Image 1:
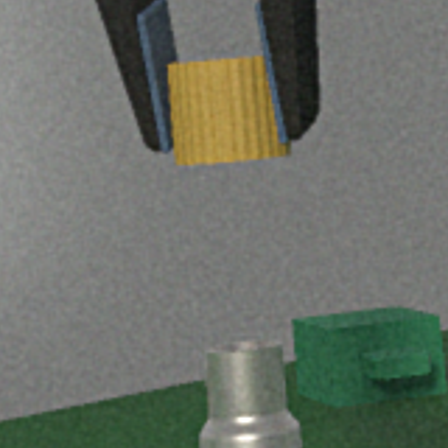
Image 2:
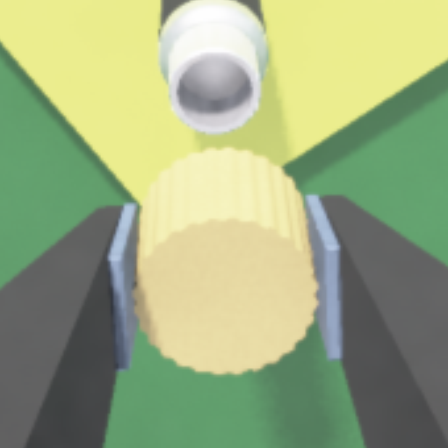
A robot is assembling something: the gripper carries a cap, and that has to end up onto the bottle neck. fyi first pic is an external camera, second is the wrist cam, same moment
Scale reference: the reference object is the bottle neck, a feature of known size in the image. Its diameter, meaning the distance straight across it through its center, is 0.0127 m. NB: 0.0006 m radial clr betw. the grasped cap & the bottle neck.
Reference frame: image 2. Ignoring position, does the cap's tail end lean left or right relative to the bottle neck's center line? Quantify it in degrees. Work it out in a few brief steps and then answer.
Leading end at (222, 222)
10 mm back along its center line: (224, 267)
If it were straight, that would be at (224, 266)
The difference has a component of 0.6 px left
At about 9.17 px/mm, that's 0.6 / 9.17 = 0.1 mm
Its tail end leans asin(0.1 / 10) = 1° that way, so its leading end points right
Answer: 1 degree left
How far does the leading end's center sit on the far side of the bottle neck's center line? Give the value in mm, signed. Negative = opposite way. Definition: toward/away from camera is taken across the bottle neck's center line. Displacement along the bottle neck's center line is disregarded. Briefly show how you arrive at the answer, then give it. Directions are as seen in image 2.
Image 2: leading end at (222, 222), bottle neck at (214, 92)
Image 1: leading end at (233, 159), bottle neck at (242, 345)
Let g be the gap along the axis, d the offset away from image 2's camera, and s the offset to the right in image 2
s ≈ 0.2 mm
In image 2 it looks 15.1 mm out along the axis: 0.38 g + 0.92 d = 15.1
In image 1 it looks 29.7 mm out along the axis: 0.99 g + 0.1 d + 0.04 s = 29.7
Solving: g = 29.6 mm, d = 4.2 mm
Answer: 4.2
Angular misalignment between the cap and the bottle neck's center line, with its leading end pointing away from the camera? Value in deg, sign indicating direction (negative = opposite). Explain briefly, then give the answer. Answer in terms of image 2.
If it were straight, the cap would be seen about 29° from end-on
It's seen about 29° from end-on
Its tail end leans 29 - 29 = 0°
Answer: 0
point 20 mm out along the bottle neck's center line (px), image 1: (231, 219)
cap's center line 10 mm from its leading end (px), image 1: (228, 97)
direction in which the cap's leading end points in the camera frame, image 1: [0.09, 0.99, -0.15]
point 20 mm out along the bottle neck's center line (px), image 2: (217, 155)
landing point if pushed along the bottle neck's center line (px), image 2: (217, 120)
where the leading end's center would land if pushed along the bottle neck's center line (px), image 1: (249, 341)
